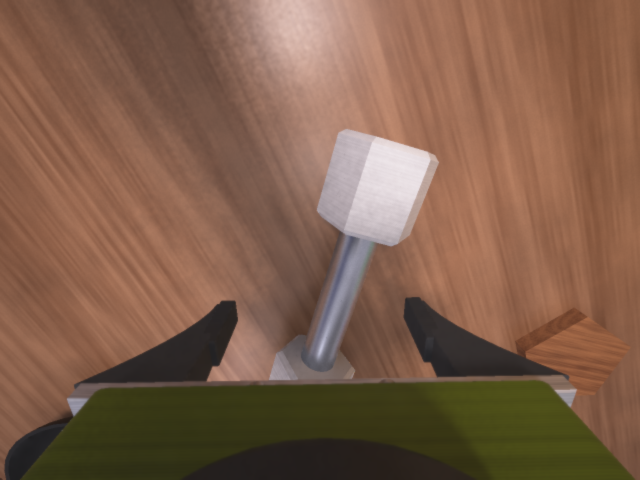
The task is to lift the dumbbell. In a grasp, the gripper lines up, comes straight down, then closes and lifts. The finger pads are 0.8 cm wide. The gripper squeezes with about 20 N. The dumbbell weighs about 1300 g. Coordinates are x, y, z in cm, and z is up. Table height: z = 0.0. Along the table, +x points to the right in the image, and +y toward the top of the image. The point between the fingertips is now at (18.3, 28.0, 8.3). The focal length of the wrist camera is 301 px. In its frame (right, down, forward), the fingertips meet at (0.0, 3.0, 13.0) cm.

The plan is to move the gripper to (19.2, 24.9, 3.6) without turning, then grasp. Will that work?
No.
